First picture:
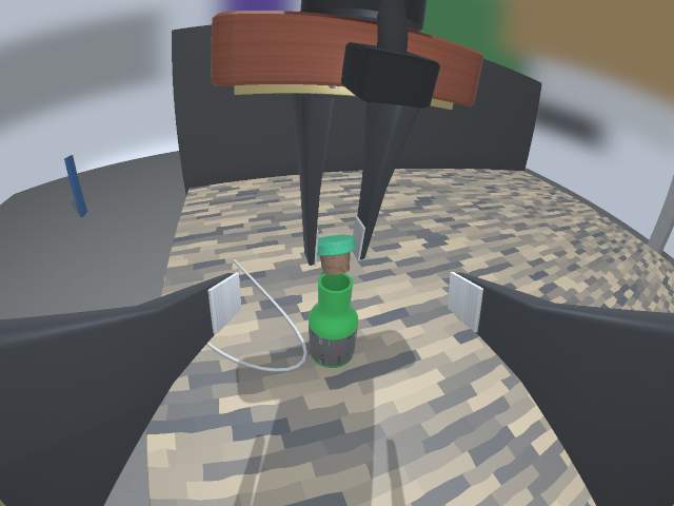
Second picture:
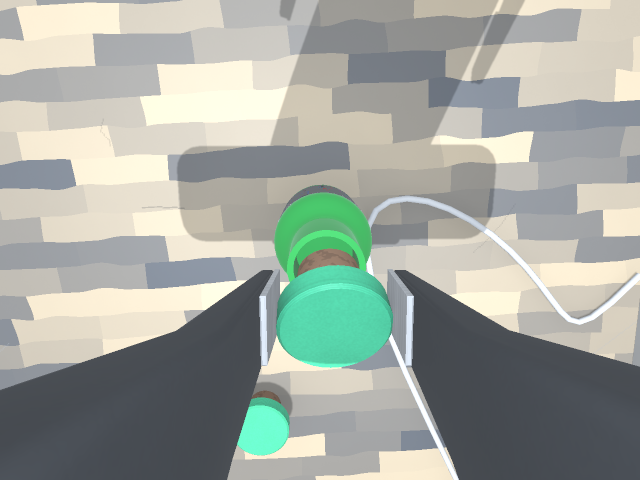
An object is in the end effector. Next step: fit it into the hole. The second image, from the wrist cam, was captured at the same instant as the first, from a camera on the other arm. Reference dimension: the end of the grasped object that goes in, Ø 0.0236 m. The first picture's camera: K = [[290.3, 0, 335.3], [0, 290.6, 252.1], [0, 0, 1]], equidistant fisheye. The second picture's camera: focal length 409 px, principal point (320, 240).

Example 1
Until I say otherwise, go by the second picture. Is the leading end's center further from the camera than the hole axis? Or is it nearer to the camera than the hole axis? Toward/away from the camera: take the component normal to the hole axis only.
nearer
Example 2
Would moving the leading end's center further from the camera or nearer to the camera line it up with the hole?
further
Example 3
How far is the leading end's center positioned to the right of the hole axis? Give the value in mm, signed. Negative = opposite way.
0
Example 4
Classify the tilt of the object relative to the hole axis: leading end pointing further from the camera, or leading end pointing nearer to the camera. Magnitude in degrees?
22° nearer
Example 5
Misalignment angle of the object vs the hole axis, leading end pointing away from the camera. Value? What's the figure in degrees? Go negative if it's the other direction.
-22
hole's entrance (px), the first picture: (335, 281)
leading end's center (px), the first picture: (336, 270)
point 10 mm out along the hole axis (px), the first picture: (336, 271)
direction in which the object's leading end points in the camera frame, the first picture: [0.11, 0.97, 0.23]
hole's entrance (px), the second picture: (326, 268)
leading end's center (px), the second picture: (328, 273)
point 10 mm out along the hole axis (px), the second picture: (327, 277)
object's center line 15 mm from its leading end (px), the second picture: (332, 305)
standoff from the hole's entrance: 12 mm
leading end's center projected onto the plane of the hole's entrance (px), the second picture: (326, 263)
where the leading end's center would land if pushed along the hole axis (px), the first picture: (336, 283)
